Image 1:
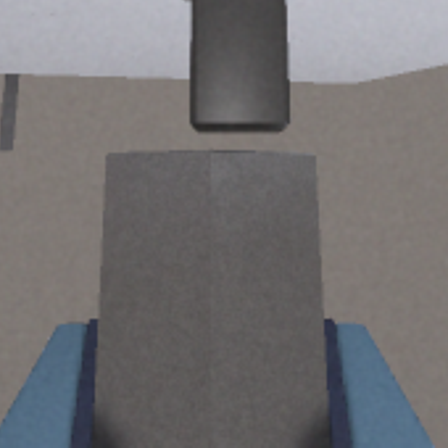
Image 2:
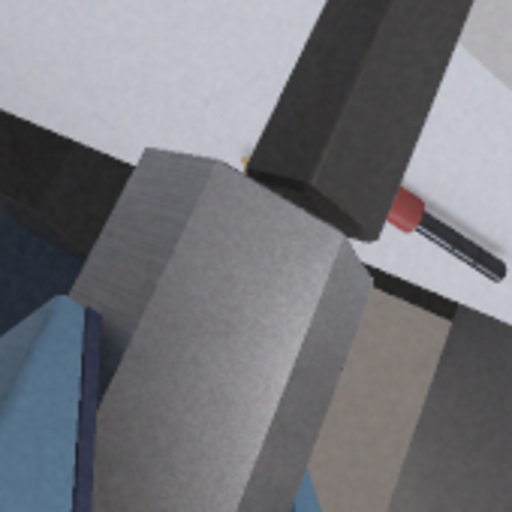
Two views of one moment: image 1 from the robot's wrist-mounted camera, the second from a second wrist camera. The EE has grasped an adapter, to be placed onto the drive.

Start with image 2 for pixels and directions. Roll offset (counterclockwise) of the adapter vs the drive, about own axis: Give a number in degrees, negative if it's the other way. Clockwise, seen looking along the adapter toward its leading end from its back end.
0
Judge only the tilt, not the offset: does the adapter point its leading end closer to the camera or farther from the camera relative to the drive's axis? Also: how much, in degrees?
Farther, 1°
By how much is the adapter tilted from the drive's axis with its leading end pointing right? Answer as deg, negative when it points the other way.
-1
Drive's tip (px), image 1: (238, 131)
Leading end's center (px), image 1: (211, 155)
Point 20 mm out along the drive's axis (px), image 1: (241, 307)
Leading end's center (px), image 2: (258, 211)
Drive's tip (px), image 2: (306, 210)
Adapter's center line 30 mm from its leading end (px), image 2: (136, 486)
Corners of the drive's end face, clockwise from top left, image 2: (247, 178), (305, 192), (368, 243), (307, 225)
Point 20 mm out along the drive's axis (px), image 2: (229, 383)
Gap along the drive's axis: 3 mm
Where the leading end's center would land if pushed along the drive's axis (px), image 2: (268, 189)
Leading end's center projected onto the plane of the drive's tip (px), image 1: (211, 132)
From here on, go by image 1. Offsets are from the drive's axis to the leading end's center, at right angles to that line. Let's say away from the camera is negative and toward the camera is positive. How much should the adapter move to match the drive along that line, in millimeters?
+3 mm
